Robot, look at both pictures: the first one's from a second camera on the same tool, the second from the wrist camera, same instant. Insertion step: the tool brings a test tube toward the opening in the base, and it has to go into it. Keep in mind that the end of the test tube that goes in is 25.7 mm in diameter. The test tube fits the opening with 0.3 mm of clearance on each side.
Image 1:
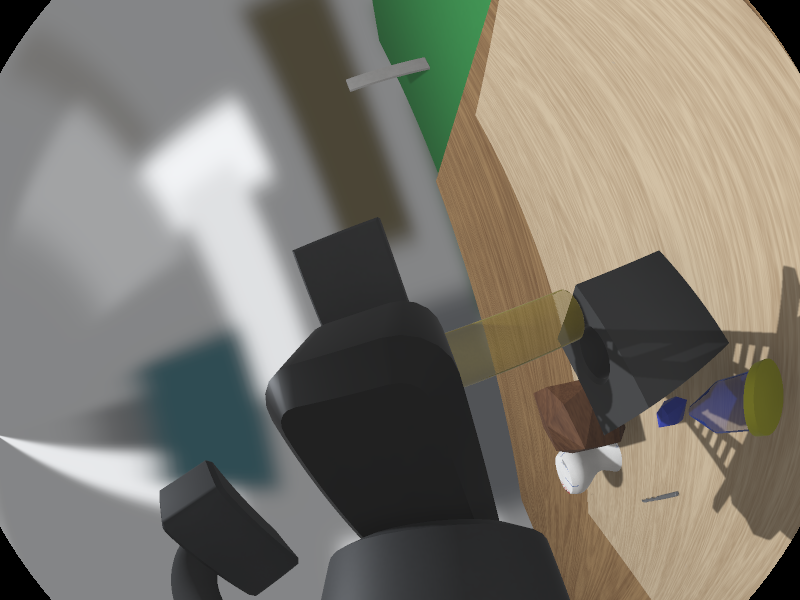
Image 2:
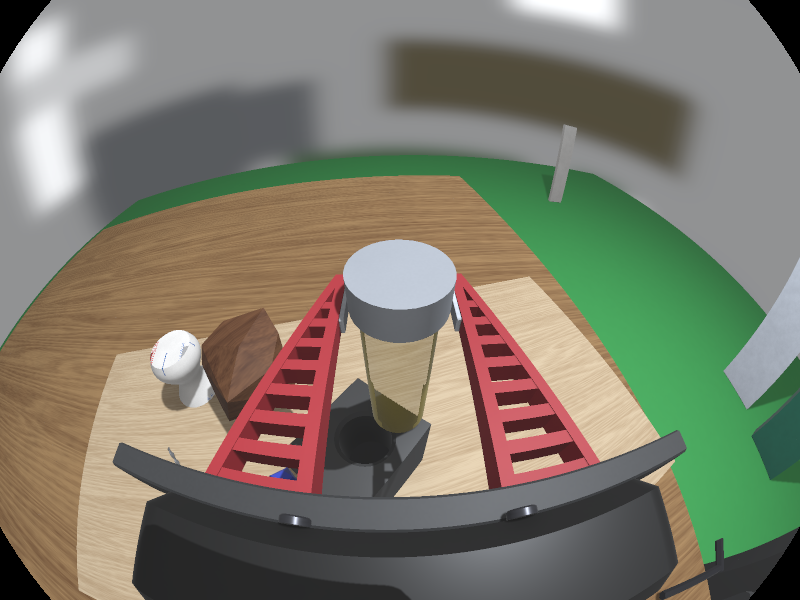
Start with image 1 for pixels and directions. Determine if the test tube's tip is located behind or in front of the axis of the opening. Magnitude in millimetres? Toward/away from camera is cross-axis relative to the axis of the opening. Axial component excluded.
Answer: behind, 4 mm

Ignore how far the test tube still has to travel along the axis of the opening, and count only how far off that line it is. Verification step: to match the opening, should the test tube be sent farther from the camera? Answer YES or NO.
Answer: NO

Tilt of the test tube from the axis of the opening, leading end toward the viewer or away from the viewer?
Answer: away

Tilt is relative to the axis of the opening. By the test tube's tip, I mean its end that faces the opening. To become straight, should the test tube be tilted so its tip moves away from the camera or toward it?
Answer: It should be tilted so its tip moves toward the camera.

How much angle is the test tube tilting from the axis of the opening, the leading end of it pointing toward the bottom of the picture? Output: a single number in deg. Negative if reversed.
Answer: -1
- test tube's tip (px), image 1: [570, 314]
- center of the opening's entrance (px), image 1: [591, 354]
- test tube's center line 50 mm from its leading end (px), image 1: [477, 351]
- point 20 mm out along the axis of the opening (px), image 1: [555, 370]
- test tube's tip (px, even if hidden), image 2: [398, 410]
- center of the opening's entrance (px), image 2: [364, 437]
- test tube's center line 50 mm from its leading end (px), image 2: [398, 353]
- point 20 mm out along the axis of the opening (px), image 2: [360, 420]
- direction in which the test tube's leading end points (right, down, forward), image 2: [-0.01, 0.73, 0.69]
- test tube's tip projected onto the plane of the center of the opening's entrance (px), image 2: [398, 410]
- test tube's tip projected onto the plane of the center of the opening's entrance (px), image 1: [571, 313]
